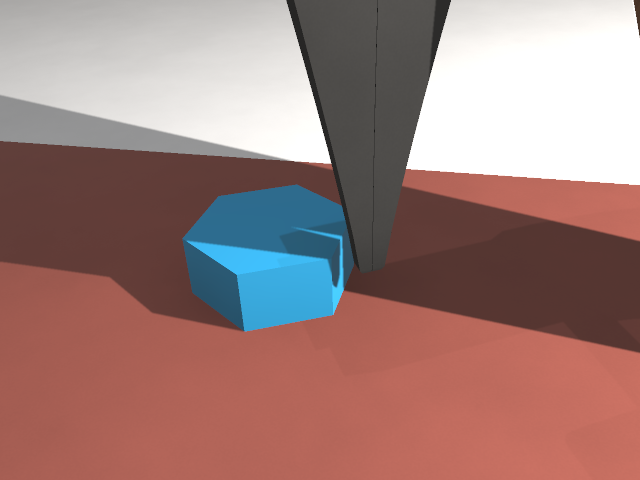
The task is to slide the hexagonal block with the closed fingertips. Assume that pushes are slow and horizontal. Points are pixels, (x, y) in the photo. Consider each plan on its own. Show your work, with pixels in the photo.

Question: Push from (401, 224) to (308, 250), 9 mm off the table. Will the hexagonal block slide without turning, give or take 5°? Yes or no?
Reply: Center of mass: (272, 252)
Looking along the push, its line passes 1 mm right of the center of mass.
That leaves almost no lever to turn it.
Answer: Yes

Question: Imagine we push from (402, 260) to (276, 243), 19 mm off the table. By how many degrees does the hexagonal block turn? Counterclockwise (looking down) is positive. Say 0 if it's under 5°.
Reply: Center of mass: (272, 252)
The line of the push goes through the center of mass.
That leaves almost no lever to turn it.
Answer: 0

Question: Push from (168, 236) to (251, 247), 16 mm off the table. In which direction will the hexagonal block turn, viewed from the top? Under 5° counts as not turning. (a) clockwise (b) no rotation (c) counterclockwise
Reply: Center of mass: (272, 252)
Looking along the push, its line passes 1 mm right of the center of mass.
That leaves almost no lever to turn it.
Answer: b

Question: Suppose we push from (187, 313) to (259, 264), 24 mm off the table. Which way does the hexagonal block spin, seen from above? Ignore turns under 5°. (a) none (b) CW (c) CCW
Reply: Center of mass: (272, 252)
Looking along the push, its line passes 12 mm right of the center of mass.
Pushing on the right turns it counterclockwise.
Answer: c

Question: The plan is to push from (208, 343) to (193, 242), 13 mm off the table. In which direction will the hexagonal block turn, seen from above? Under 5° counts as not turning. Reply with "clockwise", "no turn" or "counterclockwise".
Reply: Center of mass: (272, 252)
Looking along the push, its line passes 32 mm left of the center of mass.
Pushing on the left turns it clockwise.
Answer: clockwise

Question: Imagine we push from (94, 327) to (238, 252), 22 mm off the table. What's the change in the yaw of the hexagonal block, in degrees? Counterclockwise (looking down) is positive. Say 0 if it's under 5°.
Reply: Center of mass: (272, 252)
The line of the push goes through the center of mass.
That leaves almost no lever to turn it.
Answer: 0
